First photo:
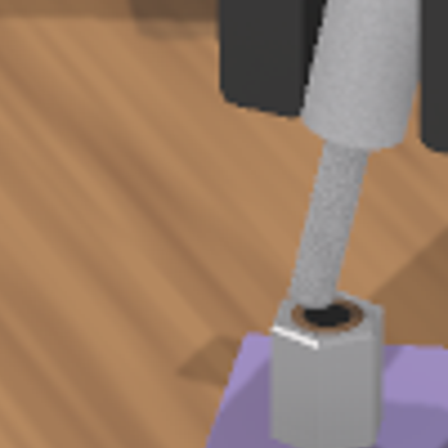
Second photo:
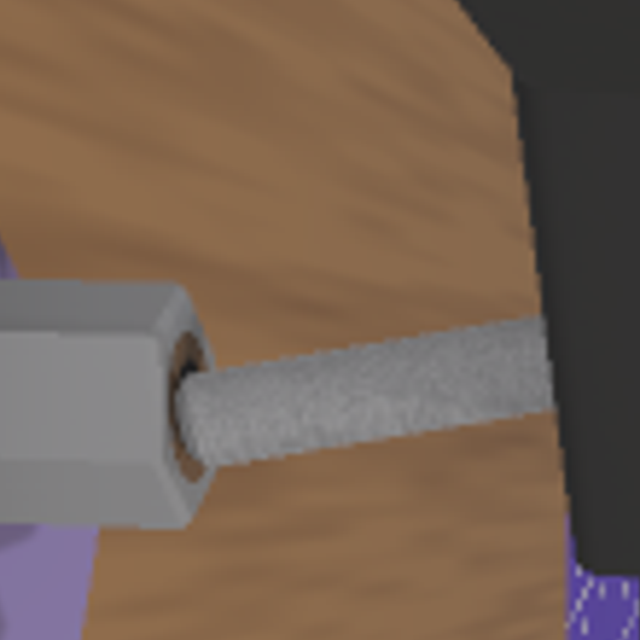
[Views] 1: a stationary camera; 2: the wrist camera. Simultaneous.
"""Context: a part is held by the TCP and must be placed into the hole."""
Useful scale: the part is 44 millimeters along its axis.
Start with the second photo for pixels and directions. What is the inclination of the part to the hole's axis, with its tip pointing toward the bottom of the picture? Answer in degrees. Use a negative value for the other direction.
11
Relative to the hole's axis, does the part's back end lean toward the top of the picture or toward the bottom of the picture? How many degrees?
Up, 11°
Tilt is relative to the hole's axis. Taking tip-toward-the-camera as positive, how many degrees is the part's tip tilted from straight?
5 degrees
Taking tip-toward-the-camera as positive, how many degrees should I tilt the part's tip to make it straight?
-5 degrees
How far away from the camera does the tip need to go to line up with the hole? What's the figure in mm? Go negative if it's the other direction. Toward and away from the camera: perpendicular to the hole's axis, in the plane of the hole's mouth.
2
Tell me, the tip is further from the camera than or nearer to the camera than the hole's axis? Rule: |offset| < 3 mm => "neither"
neither
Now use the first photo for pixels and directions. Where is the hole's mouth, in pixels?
[327, 315]
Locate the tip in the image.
[309, 301]
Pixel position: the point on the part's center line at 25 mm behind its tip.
[370, 52]
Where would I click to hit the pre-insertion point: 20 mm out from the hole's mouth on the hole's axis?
[327, 113]
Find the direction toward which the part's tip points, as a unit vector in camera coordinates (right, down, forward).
[-0.14, 0.83, 0.54]
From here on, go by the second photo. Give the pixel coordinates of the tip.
[185, 423]
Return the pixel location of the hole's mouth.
[190, 407]
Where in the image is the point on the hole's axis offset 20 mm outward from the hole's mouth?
[639, 421]
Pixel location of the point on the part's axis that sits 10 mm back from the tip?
[411, 385]
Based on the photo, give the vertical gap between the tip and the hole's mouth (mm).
0 mm
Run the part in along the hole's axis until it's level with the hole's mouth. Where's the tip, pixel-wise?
[175, 423]
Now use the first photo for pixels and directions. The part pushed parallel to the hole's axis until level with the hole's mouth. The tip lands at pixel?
[309, 305]
